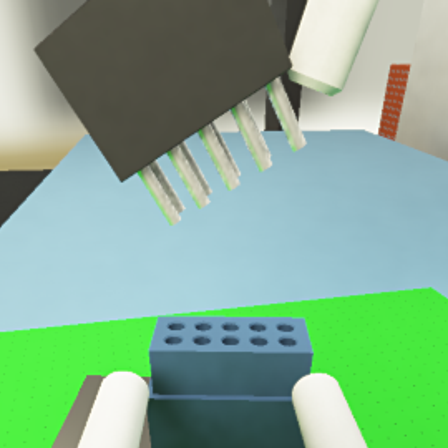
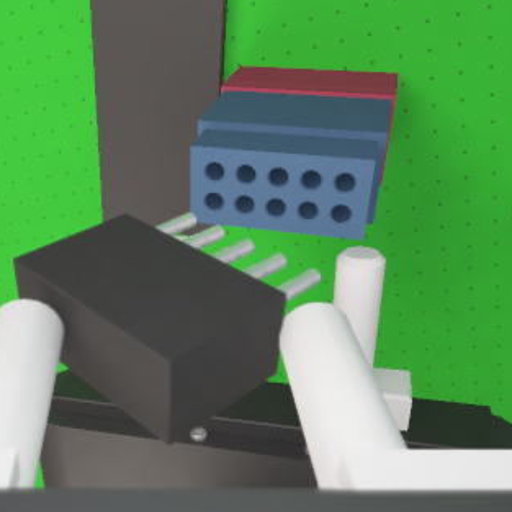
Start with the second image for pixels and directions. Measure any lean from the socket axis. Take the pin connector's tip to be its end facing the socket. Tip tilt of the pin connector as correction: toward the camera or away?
As correction, the tip should be tilted 11° away from the camera.

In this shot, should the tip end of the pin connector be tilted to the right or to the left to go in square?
It should be tilted to the left.

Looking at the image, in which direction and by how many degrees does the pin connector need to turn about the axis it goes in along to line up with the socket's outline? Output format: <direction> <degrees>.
counterclockwise 2

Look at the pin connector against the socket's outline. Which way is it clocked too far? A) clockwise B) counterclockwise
A

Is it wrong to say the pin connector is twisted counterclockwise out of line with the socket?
Yes
